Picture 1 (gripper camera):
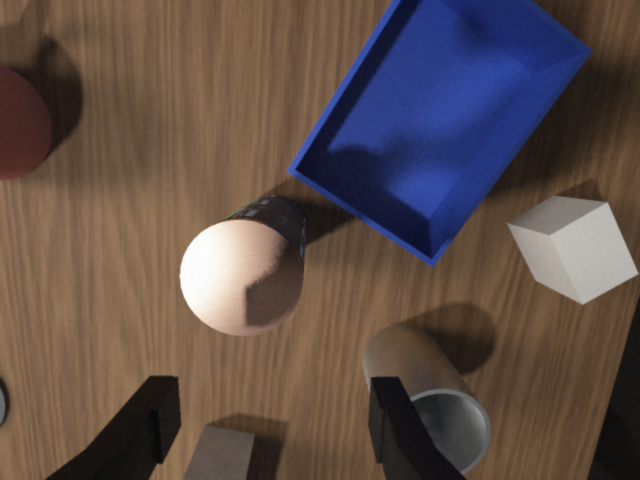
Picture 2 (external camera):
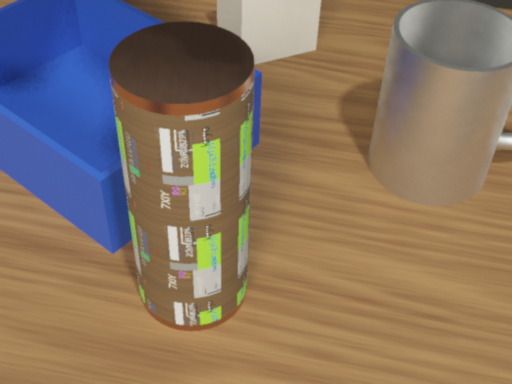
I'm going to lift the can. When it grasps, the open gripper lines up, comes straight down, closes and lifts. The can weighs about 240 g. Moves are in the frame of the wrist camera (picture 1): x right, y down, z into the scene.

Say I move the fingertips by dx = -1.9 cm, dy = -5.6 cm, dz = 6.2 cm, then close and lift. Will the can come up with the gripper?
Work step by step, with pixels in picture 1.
Open fingertips: [192, 232] and [314, 234]
Their height above the table: 10.7 cm
Way in: clear.
The fingers overlap it by 2.7 cm from their tips.
Width at the pads: 5.0 cm
Once gripped, the pads press on it about 15° from head-on.
Weight: about 240 g
Center of mass: [262, 245], 1.6 cm horizontally from the middle of where it's gripped
The pads can hold that.
Answer: Yes.
